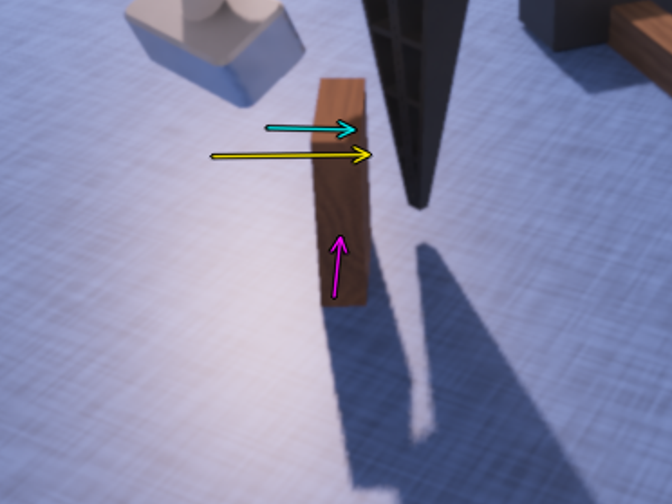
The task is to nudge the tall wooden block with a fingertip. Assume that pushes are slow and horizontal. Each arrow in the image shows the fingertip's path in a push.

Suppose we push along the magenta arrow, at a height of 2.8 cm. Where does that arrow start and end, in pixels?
From (334, 297) to (340, 237)

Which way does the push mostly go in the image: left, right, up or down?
up

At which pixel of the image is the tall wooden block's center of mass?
(343, 190)

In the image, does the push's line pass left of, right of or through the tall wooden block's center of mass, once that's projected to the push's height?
Through it

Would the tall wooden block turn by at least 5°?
No
